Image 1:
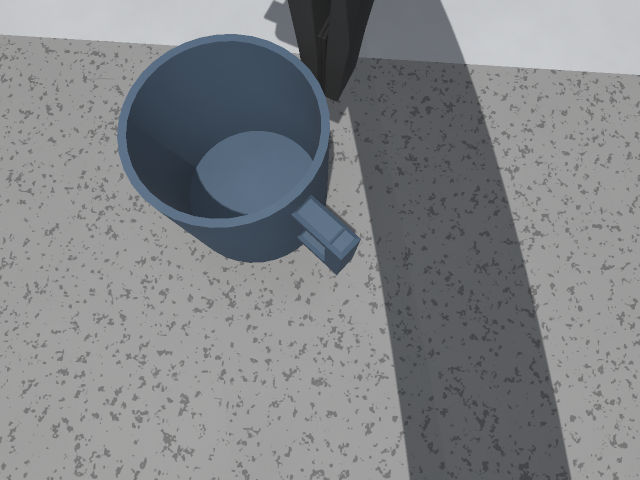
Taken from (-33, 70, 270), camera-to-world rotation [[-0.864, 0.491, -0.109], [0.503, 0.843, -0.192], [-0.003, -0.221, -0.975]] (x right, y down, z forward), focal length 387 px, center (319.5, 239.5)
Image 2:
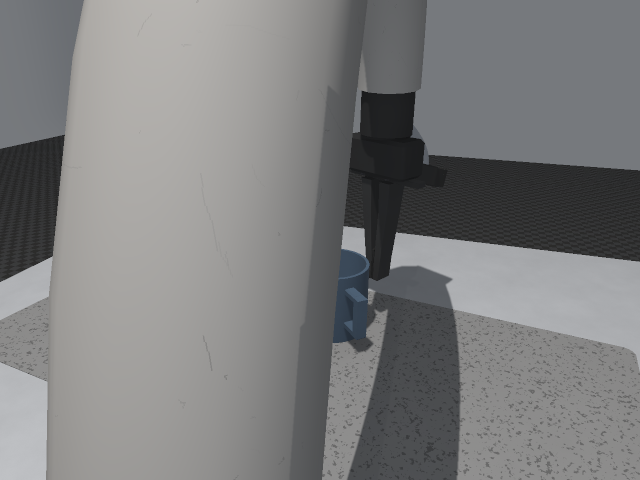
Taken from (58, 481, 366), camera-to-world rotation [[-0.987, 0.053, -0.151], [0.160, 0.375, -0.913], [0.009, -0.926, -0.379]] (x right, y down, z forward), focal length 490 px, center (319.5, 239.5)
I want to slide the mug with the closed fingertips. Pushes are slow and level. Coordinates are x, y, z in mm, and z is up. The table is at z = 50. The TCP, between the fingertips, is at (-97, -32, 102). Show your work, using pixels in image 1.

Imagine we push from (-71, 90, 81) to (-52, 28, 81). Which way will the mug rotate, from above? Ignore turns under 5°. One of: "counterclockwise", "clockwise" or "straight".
Center of mass: (253, 178)
Path: (411, 323) to (312, 233)
The line of the push goes through the center of mass.
That leaves almost no lever to turn it.
Answer: straight
